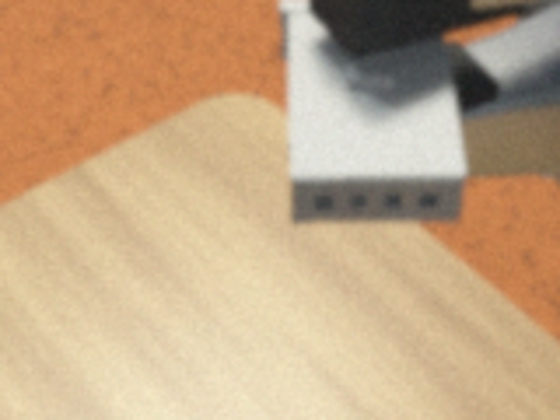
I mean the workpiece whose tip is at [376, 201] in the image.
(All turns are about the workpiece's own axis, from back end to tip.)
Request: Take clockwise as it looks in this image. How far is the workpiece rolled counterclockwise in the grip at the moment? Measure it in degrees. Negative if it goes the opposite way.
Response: 6

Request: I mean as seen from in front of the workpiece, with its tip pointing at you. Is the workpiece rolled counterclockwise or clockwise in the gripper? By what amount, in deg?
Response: 6° counterclockwise

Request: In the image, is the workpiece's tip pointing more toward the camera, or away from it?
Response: toward
